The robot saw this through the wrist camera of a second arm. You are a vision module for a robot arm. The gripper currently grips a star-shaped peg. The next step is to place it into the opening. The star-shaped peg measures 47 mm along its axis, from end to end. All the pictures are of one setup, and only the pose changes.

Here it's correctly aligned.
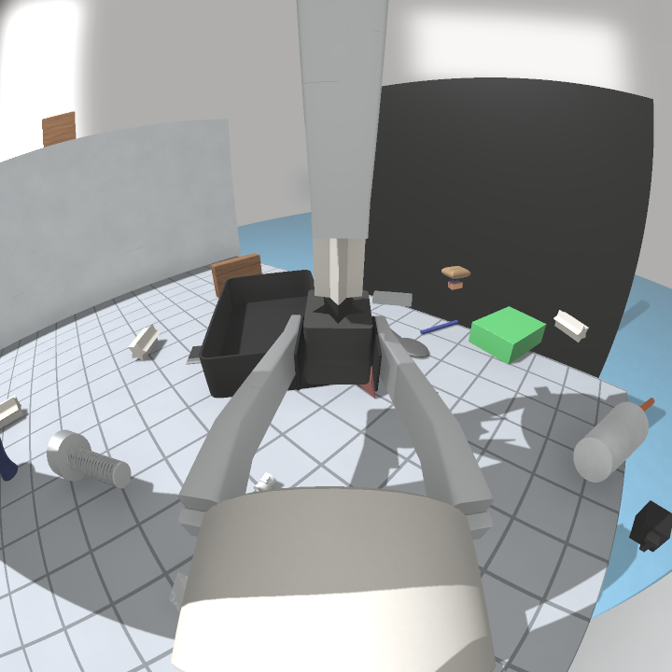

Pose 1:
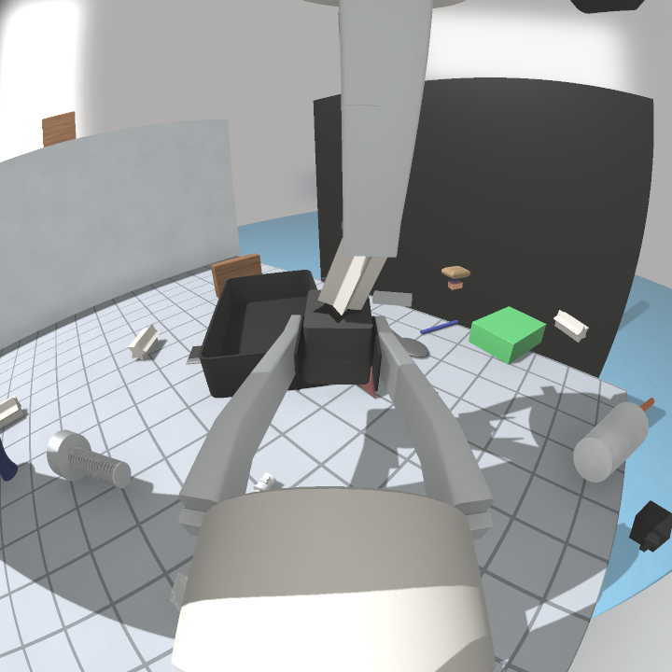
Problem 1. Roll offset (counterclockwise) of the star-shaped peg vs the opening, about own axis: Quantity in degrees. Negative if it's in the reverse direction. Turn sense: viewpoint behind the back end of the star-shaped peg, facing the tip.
7
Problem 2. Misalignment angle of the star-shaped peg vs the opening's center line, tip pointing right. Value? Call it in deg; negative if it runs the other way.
-19
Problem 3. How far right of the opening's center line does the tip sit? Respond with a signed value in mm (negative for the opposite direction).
0.4
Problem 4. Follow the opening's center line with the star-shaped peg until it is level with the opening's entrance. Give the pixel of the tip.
(338, 307)

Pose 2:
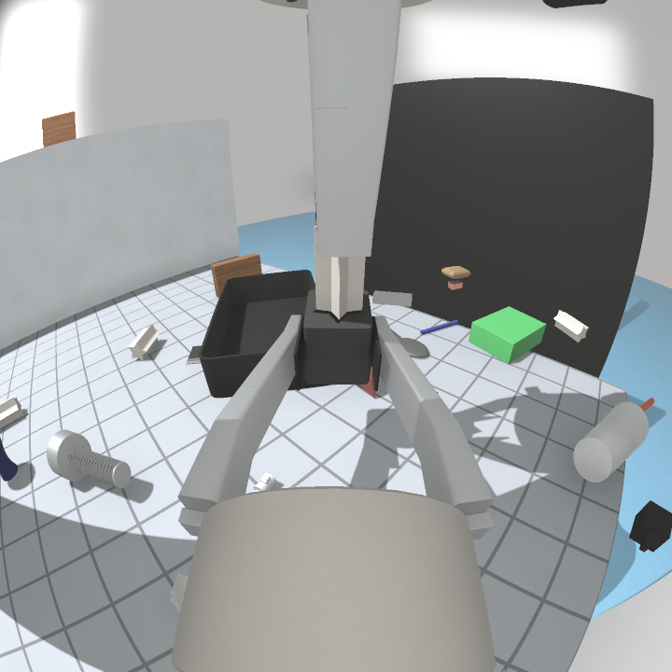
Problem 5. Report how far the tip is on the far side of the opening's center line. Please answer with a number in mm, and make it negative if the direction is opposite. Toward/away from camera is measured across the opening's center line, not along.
0.5
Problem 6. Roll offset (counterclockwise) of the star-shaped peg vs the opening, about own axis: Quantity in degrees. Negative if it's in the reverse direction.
0
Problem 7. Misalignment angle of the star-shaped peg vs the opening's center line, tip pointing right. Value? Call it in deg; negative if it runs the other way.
0
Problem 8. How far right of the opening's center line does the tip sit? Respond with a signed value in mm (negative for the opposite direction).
0.5
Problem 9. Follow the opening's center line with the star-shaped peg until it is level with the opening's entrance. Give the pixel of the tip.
(339, 306)

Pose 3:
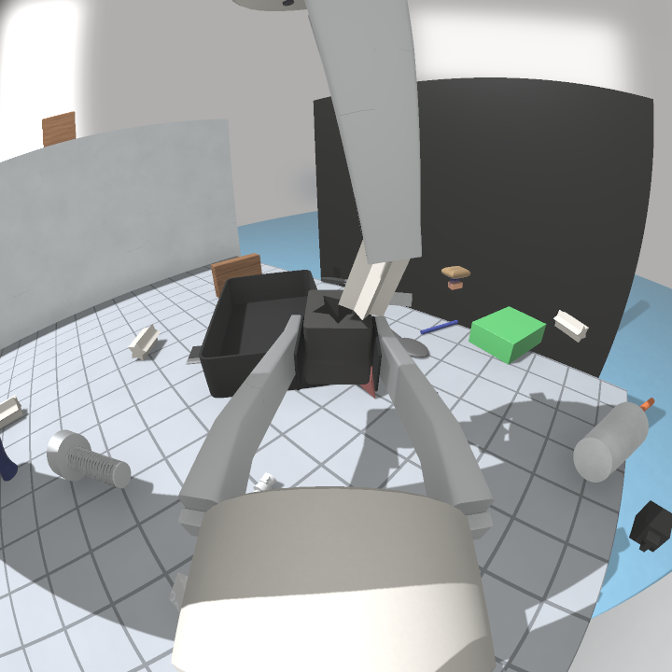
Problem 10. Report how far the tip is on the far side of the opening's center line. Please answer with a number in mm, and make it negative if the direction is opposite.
-5.4
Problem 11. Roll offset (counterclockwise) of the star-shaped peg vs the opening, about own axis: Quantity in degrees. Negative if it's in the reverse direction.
1
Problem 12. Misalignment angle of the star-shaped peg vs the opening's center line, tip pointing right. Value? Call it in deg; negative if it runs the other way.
-17
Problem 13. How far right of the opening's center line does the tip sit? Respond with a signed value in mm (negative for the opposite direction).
11.9
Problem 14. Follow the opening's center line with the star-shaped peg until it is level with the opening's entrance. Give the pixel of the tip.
(360, 313)

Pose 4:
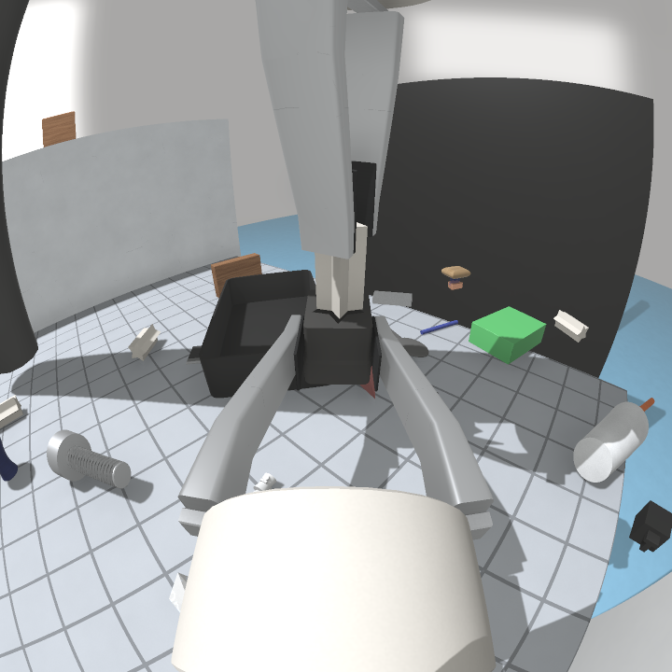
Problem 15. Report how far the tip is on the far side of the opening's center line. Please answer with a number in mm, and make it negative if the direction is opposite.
0.4
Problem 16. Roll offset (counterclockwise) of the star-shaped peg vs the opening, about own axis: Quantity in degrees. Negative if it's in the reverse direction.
0
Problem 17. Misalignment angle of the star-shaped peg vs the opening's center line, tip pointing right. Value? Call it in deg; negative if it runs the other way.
0
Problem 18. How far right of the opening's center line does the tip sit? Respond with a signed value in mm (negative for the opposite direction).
0.8
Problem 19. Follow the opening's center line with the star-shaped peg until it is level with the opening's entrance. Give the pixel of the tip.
(339, 307)

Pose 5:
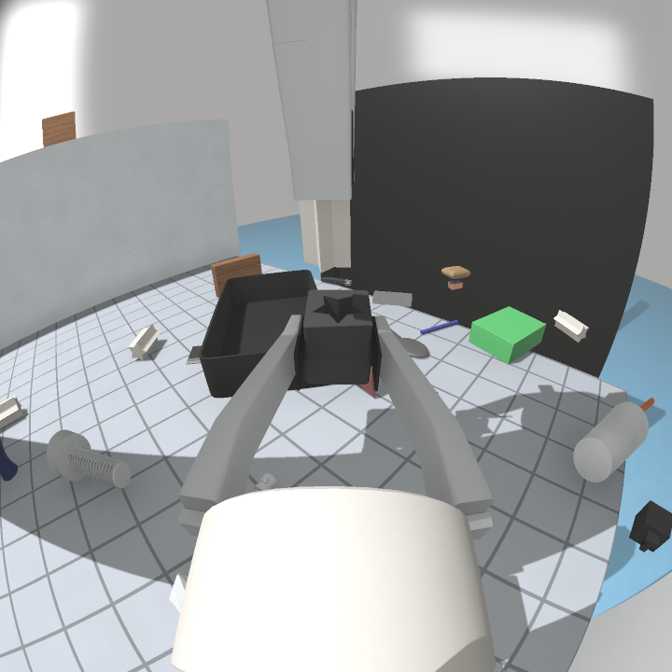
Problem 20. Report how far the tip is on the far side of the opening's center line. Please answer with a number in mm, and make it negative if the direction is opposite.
4.4
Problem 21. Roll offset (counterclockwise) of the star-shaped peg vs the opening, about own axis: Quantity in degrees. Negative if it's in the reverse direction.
-17
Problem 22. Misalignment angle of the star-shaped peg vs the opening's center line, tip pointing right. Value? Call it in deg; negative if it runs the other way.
2
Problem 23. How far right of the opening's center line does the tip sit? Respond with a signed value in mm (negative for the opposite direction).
-4.7
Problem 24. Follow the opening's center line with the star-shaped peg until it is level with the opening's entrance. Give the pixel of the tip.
(329, 302)

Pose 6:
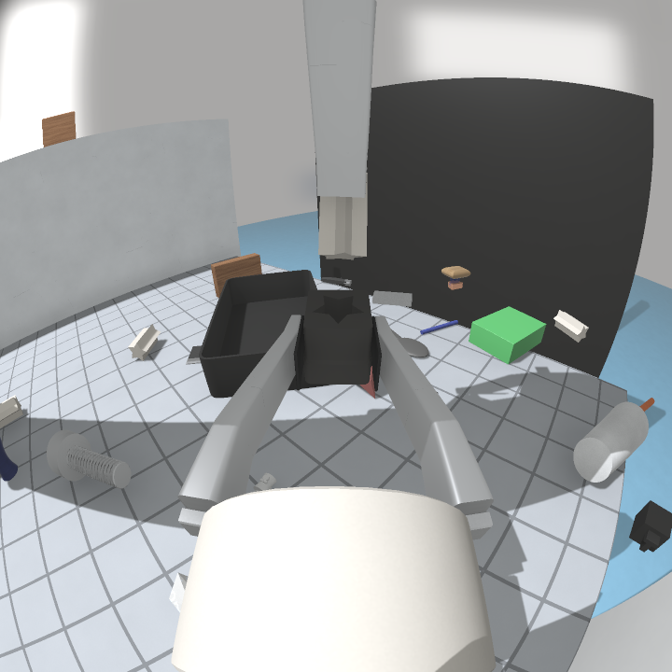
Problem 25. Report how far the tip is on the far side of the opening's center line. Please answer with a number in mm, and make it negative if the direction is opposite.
7.3
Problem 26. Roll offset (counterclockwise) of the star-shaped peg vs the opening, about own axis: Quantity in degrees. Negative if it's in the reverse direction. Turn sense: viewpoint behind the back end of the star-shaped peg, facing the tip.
5
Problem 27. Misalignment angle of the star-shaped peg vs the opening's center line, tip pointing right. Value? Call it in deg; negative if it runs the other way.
0
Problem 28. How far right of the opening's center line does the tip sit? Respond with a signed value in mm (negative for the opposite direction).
1.5
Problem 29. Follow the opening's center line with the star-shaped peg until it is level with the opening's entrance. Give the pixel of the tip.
(341, 300)

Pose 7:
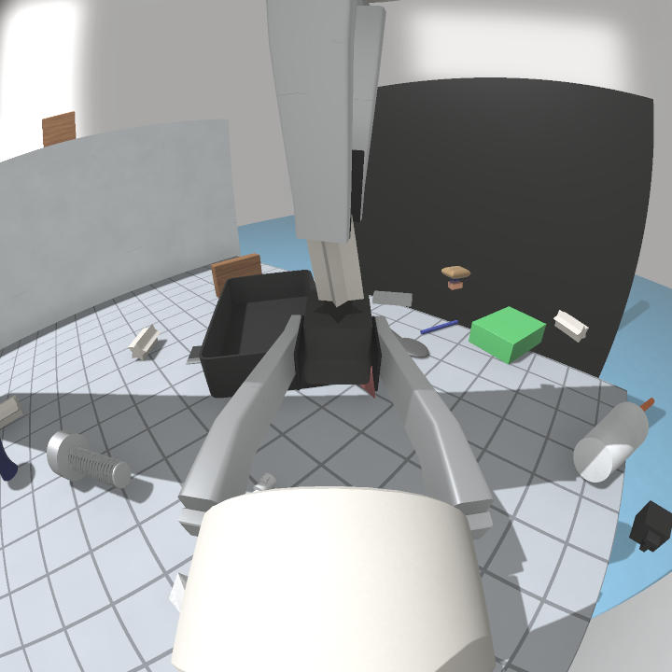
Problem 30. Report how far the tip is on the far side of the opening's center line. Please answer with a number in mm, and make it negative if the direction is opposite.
-0.2
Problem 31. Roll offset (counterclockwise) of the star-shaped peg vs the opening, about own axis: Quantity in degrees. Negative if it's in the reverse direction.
-14
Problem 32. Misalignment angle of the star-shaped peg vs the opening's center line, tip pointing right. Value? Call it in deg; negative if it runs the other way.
10
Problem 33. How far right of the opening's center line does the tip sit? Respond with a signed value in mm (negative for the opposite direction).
2.3
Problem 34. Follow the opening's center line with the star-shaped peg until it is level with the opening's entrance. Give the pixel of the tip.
(342, 307)
